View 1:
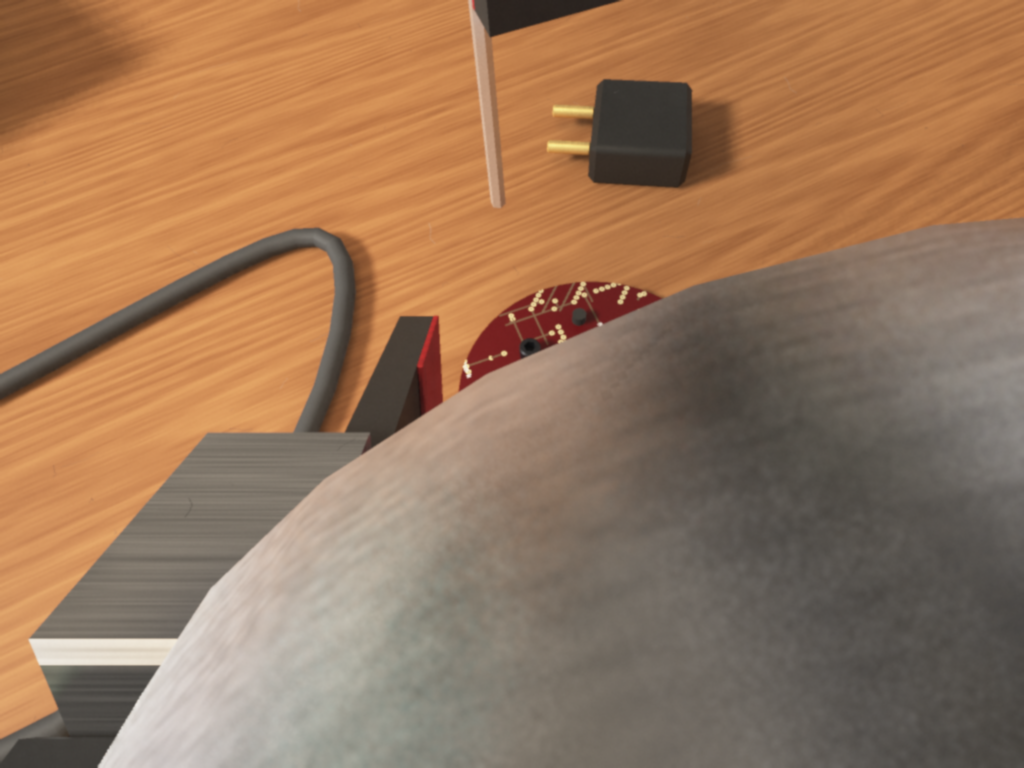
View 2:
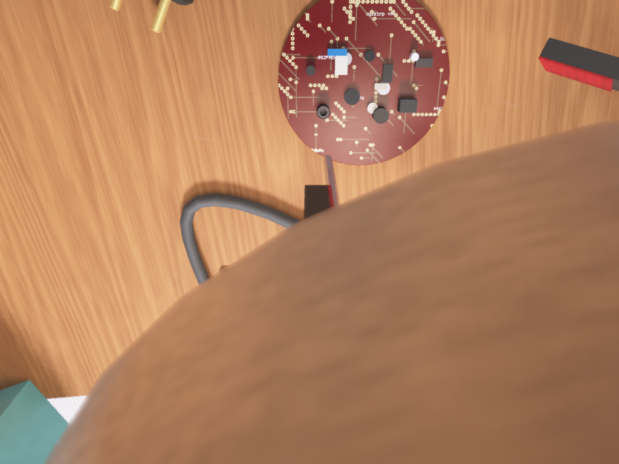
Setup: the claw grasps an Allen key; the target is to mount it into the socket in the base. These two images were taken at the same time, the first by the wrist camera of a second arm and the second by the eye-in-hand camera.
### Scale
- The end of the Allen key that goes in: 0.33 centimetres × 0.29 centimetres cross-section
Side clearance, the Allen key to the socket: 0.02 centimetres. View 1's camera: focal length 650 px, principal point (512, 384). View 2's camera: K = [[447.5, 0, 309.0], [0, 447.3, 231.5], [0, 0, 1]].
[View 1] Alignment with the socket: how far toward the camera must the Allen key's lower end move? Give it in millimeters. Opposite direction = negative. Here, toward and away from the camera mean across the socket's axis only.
-1

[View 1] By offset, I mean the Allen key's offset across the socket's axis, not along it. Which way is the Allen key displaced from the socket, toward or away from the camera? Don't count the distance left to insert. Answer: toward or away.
toward

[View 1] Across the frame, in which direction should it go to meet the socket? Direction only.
right
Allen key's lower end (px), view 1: (498, 203)
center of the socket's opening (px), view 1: (529, 346)
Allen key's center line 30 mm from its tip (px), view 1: (486, 83)
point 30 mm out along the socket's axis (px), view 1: (526, 287)
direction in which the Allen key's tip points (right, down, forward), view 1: [0.05, 0.47, 0.88]
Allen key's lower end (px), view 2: (327, 159)
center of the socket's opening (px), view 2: (323, 112)
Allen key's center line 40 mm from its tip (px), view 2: (332, 197)
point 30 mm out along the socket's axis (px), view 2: (325, 125)
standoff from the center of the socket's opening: 63 mm
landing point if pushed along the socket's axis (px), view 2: (322, 123)
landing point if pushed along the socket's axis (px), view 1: (513, 351)

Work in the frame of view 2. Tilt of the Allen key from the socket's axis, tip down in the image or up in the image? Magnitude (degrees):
0°
